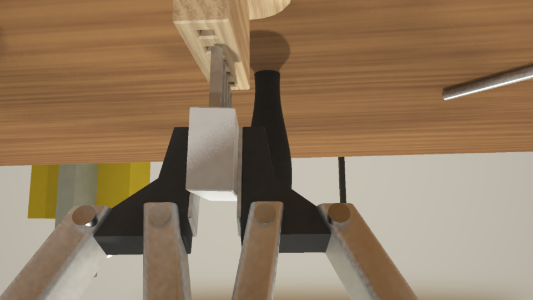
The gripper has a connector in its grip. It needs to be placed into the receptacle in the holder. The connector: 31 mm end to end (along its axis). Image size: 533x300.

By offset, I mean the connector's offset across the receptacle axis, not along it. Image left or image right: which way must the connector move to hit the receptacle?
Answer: Image left
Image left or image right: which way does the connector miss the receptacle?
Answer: Image right
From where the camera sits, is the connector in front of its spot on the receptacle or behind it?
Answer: behind
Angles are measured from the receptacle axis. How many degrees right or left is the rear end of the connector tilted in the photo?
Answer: 1.7° left.
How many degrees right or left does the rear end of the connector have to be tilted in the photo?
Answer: 1.7° right.
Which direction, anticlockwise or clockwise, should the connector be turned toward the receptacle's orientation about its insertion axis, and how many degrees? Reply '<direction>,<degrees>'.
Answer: anticlockwise,4.3
